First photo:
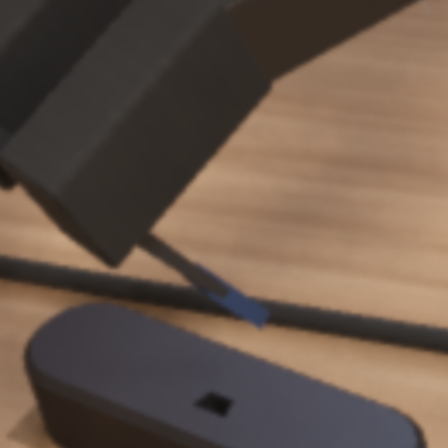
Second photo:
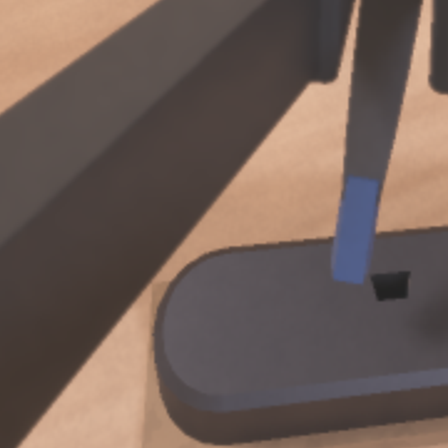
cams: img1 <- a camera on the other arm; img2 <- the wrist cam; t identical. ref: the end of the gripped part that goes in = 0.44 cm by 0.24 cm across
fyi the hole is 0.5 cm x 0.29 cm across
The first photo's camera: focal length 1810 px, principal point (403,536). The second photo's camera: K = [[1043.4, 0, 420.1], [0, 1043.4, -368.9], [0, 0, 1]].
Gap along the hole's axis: 14 mm
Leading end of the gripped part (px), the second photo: (348,274)
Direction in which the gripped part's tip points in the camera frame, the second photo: [-0.15, 0.98, 0.10]
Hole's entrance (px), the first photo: (215,403)
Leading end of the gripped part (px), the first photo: (255,314)
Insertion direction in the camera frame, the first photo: [0.08, 0.64, 0.76]
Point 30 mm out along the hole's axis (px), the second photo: (413,168)
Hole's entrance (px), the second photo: (391,286)
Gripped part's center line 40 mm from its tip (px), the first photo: (43,172)
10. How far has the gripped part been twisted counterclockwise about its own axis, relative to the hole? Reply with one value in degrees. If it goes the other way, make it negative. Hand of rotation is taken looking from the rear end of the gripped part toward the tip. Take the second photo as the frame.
-14
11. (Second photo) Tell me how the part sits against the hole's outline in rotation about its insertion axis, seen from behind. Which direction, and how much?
Clockwise, 14 degrees
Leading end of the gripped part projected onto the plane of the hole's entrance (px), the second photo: (342,325)
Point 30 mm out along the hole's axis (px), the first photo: (171,214)
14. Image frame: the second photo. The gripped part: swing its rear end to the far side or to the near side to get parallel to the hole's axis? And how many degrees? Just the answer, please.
Near side, 32°
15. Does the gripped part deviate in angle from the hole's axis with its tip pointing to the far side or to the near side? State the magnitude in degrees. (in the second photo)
Near side, 32°
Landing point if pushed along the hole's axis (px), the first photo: (272,401)
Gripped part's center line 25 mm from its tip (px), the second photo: (382,57)
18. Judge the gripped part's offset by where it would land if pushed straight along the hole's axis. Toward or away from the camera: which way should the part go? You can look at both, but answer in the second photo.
Away from the camera
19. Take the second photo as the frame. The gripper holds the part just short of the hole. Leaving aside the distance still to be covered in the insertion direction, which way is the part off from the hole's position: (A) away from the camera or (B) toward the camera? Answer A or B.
B
